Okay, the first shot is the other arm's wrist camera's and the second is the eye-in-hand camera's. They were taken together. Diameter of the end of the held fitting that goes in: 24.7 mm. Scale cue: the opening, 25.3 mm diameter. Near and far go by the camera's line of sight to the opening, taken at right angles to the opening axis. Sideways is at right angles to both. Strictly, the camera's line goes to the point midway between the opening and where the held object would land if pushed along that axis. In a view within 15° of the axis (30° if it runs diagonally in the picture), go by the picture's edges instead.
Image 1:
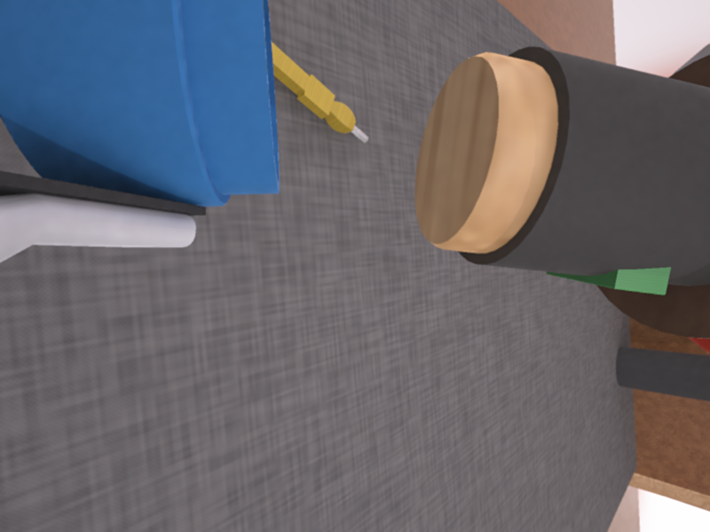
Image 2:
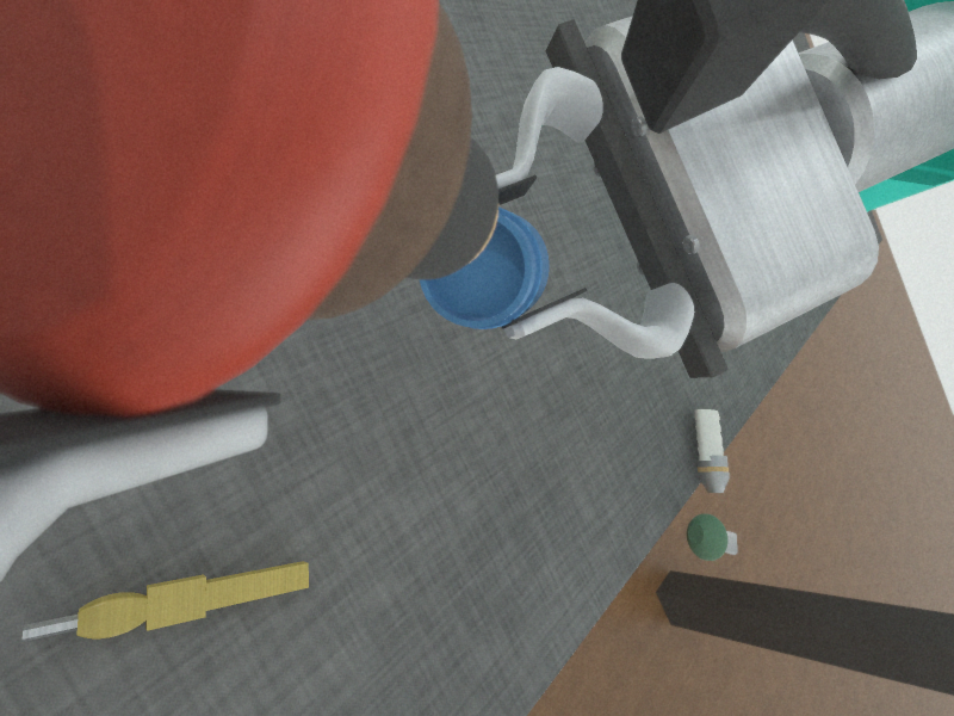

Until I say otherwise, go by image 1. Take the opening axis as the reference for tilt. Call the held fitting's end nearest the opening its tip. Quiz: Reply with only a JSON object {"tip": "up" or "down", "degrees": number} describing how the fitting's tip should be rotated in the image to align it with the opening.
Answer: {"tip": "down", "degrees": 9}
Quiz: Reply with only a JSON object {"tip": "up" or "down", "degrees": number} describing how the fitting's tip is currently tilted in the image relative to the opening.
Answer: {"tip": "up", "degrees": 9}
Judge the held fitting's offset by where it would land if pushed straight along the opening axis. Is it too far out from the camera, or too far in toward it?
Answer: Too far in toward the camera, 8 mm.
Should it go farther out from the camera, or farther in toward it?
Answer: Farther out from the camera, 8 mm.
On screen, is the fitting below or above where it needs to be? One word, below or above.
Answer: below
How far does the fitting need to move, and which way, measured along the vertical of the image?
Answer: 9 mm toward the top
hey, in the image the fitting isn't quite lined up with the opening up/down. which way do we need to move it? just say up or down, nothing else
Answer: up
